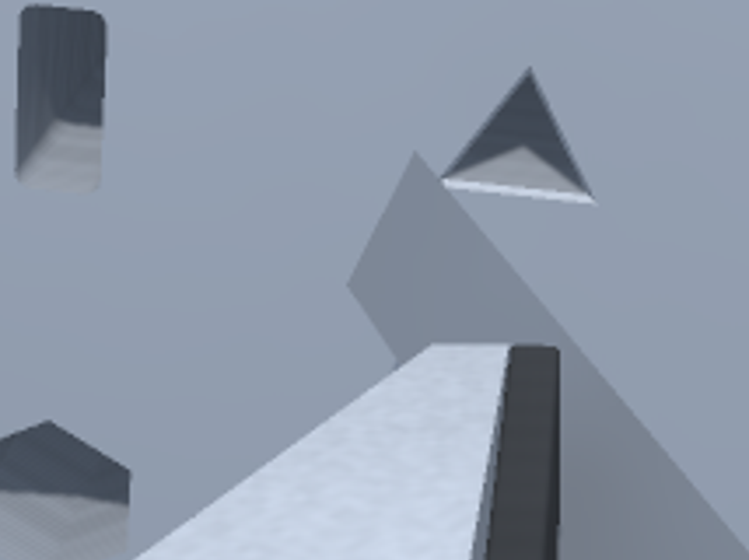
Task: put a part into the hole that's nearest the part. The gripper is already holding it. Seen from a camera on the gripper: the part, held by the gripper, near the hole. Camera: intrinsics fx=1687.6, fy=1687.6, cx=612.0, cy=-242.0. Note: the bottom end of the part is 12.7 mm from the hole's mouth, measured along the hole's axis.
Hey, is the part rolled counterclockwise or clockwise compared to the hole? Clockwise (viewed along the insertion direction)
counterclockwise
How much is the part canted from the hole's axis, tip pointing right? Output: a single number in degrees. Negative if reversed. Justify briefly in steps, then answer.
Tip at (416, 225)
20 mm back along its center line: (579, 436)
If it were straight, that would be at (364, 445)
The difference has a component of 211.7 px right
At about 20.5 px/mm, that's 211.7 / 20.5 = 10.3 mm
Its rear end leans asin(10.3 / 20) = 31° that way, so its tip points left
Answer: -31
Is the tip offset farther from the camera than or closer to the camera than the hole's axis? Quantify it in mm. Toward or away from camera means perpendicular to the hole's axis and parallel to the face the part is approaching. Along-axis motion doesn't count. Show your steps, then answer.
Tip at (416, 225), hole at (520, 152)
Gap along the axis ≈ 12.7 mm
Pushed straight in, it lands at (440, 125)
Its miss has a component of 12.1 px closer to the camera
Scale that way ≈ 13.6 px/mm
Offset = 12.1 / 13.6 = 0.9 mm
Answer: 0.9 mm closer
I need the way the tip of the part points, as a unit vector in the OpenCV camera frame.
[-0.50, -0.30, 0.81]
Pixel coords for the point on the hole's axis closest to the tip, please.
(506, 255)
